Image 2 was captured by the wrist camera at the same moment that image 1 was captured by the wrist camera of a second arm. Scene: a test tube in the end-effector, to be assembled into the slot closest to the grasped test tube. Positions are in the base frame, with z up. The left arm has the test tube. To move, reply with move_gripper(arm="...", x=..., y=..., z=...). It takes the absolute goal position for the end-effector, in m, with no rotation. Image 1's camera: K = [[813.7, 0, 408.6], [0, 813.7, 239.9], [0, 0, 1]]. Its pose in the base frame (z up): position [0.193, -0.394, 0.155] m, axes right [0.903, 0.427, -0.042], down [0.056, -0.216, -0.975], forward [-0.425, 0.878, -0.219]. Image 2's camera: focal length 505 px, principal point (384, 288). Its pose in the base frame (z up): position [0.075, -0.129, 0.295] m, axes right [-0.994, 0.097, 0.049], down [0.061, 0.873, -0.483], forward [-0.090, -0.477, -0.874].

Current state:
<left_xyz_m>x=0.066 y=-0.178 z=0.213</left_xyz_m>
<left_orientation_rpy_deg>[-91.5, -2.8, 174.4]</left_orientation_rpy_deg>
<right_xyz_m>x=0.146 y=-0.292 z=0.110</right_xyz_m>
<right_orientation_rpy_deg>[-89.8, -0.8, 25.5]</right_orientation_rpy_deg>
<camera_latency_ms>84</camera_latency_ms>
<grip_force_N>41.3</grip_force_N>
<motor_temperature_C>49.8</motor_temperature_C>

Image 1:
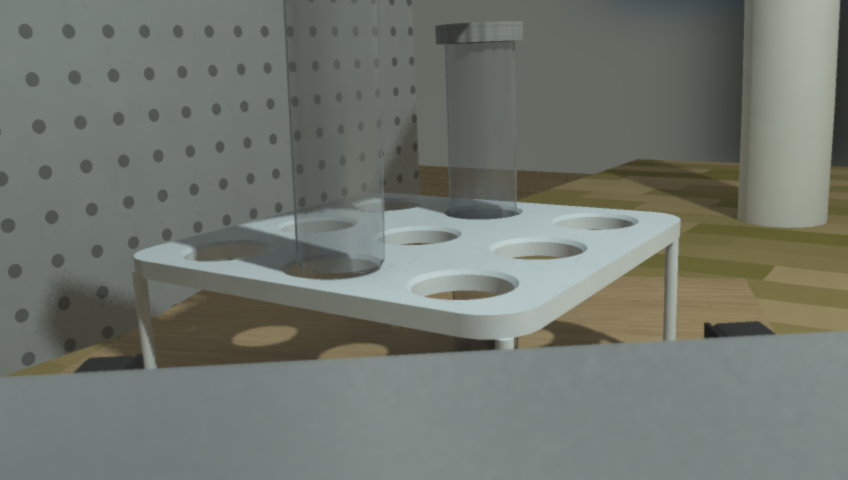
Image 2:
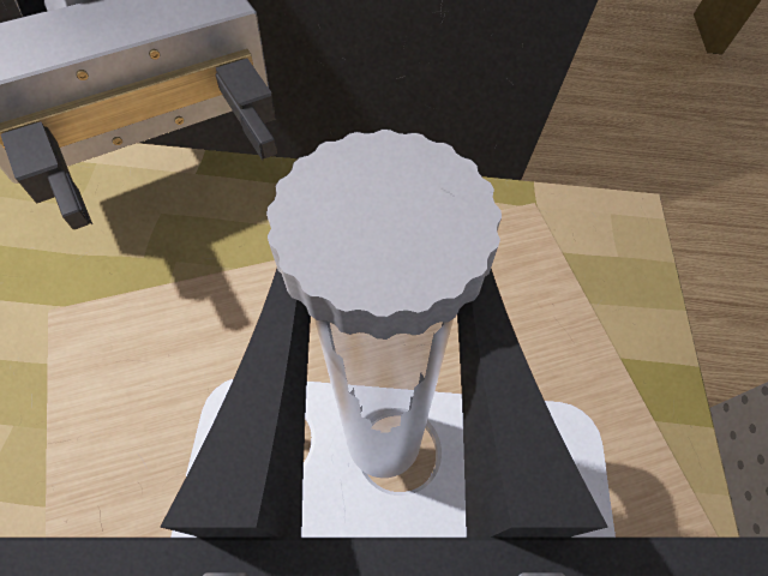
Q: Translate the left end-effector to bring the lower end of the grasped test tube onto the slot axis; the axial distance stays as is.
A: move_gripper(arm="left", x=0.060, y=-0.174, z=0.213)
